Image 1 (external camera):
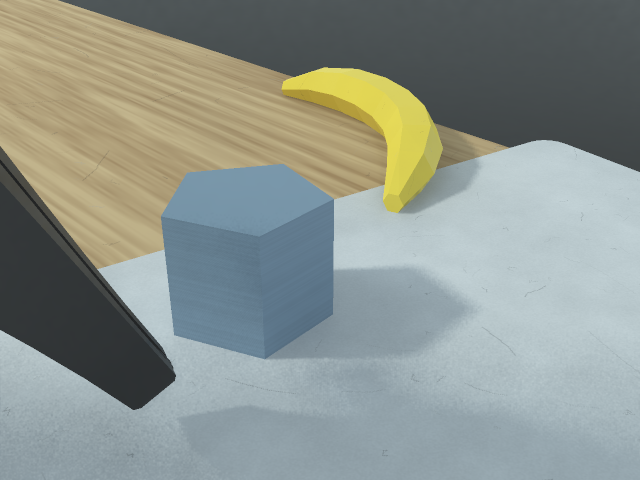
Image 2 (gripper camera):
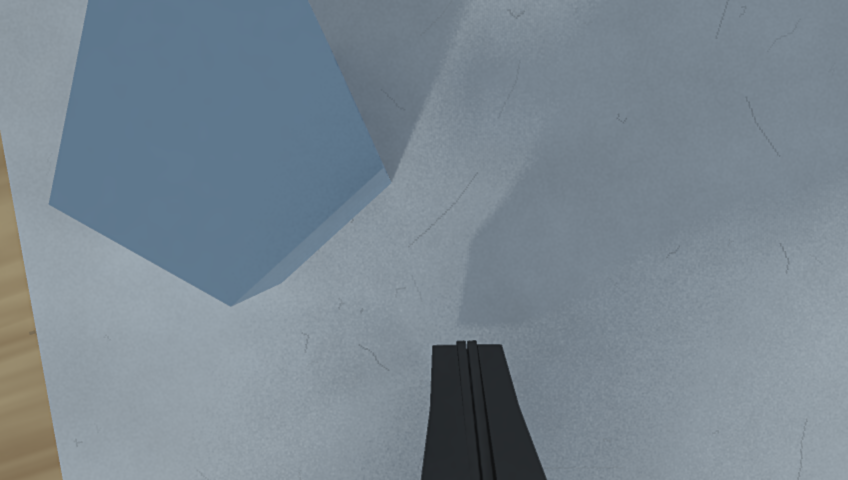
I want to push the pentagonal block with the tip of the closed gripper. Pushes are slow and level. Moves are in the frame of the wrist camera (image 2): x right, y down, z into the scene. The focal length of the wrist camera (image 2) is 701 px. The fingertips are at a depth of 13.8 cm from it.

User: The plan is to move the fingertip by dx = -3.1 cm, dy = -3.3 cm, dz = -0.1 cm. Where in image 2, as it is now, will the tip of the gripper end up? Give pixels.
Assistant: (306, 198)

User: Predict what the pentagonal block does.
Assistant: It slides along with almost no turn.
